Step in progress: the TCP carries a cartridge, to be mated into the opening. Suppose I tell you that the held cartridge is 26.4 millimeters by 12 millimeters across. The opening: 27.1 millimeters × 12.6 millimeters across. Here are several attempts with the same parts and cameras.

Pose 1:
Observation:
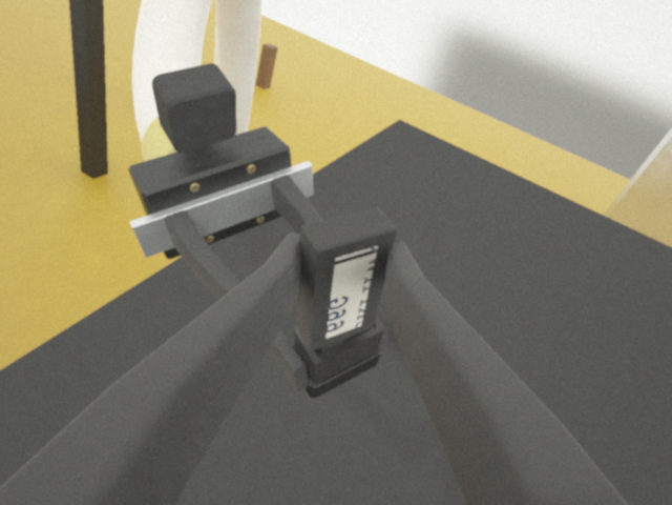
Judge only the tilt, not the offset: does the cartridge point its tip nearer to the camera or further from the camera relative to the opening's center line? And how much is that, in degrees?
7 degrees nearer

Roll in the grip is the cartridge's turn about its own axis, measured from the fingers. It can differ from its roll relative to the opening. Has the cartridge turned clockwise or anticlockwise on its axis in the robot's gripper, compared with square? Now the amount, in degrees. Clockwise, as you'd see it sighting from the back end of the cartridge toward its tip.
31 degrees anticlockwise

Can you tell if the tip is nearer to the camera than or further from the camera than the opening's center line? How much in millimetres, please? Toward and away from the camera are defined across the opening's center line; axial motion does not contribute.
4.5 mm nearer
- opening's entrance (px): [339, 328]
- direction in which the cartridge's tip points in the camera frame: [-0.09, 0.72, 0.69]
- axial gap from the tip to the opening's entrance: 7.7 mm

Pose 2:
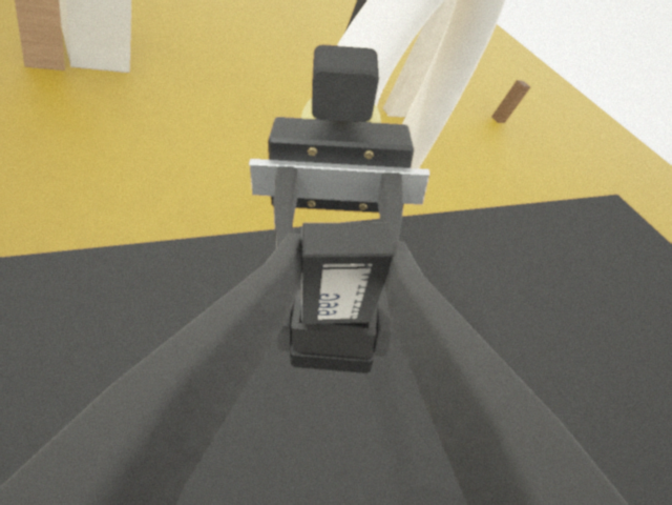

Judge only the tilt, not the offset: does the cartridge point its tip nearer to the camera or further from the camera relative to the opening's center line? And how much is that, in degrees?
8 degrees further

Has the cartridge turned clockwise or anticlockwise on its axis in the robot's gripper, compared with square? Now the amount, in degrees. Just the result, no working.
8 degrees anticlockwise

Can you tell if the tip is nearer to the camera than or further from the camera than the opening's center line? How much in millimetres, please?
0.0 mm
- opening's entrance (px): [335, 311]
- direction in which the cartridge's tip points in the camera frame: [-0.08, 0.53, 0.85]
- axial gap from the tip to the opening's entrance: 1.7 mm

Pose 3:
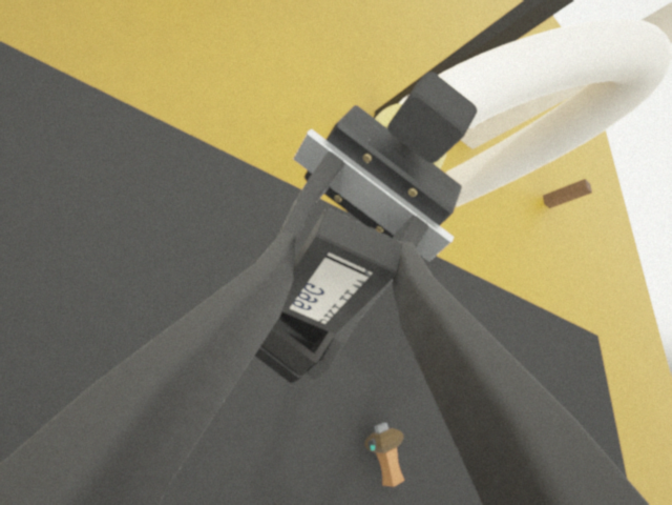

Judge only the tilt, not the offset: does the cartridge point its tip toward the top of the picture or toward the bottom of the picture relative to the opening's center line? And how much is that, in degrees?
3 degrees down

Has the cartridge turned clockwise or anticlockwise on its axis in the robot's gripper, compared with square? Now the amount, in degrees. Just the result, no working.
11 degrees clockwise

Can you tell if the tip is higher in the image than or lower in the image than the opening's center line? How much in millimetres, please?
1.8 mm higher
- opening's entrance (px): [295, 321]
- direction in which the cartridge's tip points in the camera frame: [-0.37, 0.50, 0.78]
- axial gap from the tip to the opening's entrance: 11.2 mm

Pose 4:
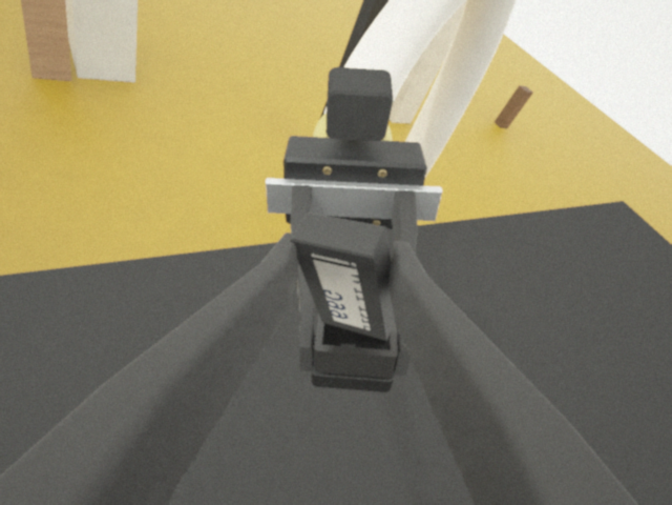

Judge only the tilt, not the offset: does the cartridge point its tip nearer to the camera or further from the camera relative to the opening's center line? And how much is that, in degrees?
4 degrees further

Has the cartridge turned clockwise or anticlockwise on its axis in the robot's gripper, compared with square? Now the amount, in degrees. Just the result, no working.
18 degrees clockwise

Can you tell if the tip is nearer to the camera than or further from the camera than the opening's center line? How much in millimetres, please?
0.2 mm further
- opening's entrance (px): [356, 333]
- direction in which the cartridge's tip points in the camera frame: [0.17, 0.62, 0.77]
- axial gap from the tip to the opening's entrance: 11.0 mm

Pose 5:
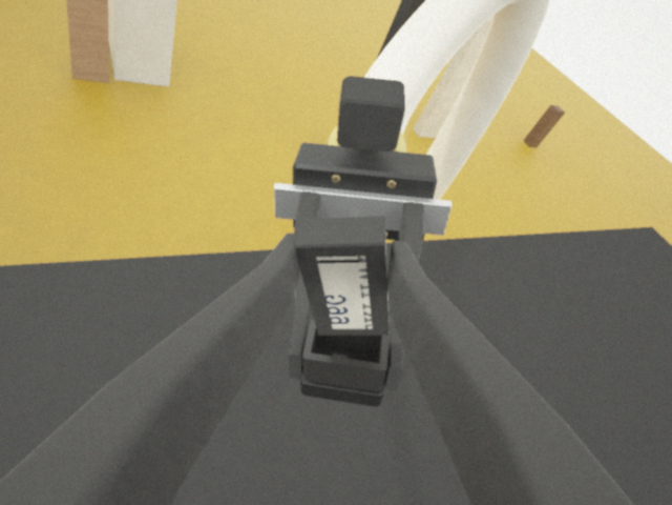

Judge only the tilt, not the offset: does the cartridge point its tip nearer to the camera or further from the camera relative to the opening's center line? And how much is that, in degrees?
1 degree further

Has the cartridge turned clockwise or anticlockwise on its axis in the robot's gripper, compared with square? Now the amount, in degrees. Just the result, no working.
0 degrees

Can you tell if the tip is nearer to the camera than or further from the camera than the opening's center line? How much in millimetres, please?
3.5 mm further
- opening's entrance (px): [347, 343]
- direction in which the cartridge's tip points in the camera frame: [0.12, 0.66, 0.74]
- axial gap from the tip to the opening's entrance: 10.6 mm

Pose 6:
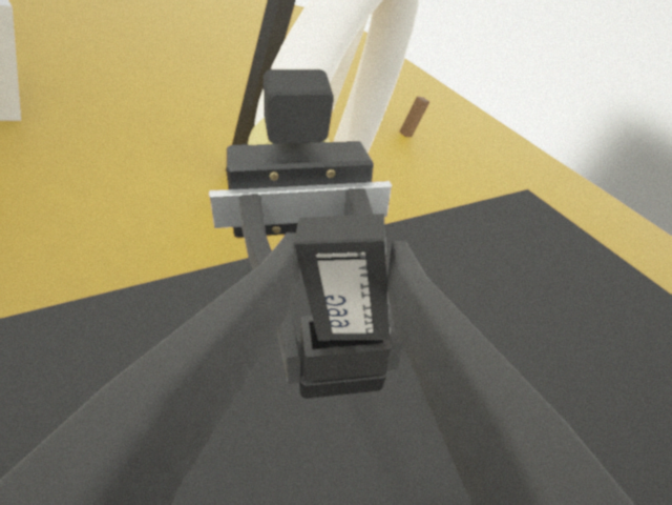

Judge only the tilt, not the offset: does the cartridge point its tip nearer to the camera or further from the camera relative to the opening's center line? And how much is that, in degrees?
0 degrees

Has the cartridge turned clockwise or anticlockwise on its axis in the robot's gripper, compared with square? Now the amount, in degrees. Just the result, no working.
0 degrees

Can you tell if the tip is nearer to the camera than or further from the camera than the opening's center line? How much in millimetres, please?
1.1 mm further
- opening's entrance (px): [345, 332]
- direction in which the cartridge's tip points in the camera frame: [0.12, 0.71, 0.69]
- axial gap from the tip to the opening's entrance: 2.6 mm

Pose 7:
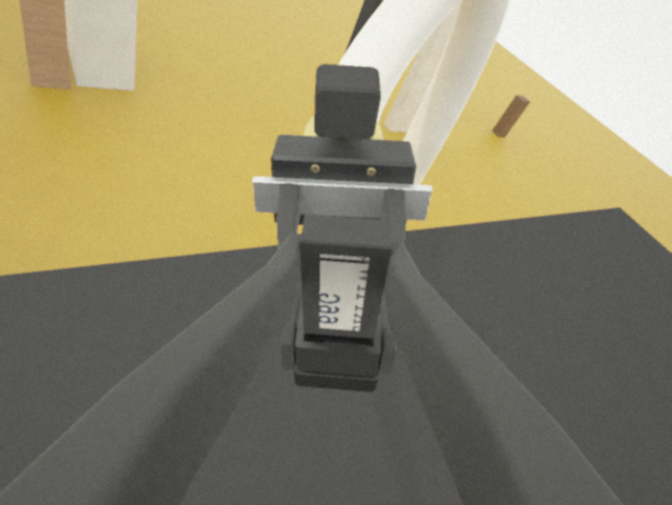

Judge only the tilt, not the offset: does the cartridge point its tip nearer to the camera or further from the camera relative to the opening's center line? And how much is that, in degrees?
0 degrees

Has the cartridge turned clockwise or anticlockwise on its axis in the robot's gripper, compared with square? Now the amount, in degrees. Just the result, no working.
0 degrees

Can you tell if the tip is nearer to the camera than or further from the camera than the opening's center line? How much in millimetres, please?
0.0 mm
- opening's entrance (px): [339, 329]
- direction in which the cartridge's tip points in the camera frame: [-0.03, 0.67, 0.74]
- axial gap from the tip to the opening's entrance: 5.1 mm

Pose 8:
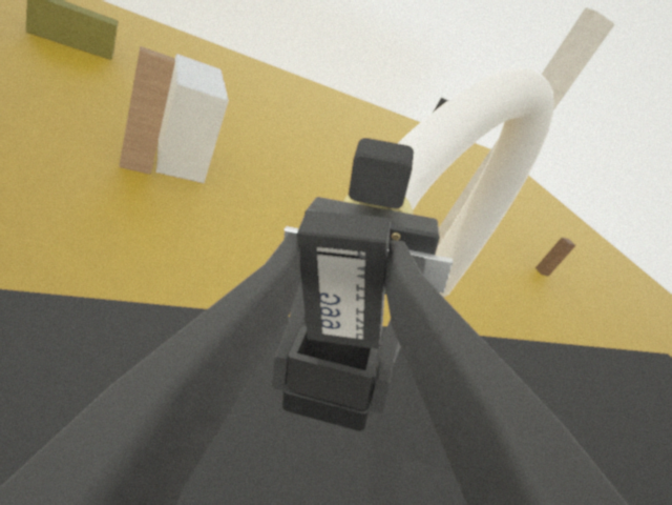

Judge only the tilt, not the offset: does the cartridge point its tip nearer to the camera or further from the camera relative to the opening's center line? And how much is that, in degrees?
8 degrees further

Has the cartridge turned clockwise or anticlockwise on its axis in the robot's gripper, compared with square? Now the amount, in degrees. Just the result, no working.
7 degrees clockwise

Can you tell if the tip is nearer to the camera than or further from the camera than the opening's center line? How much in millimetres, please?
0.6 mm nearer
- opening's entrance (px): [334, 350]
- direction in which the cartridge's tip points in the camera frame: [0.02, 0.76, 0.65]
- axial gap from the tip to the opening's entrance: 10.9 mm
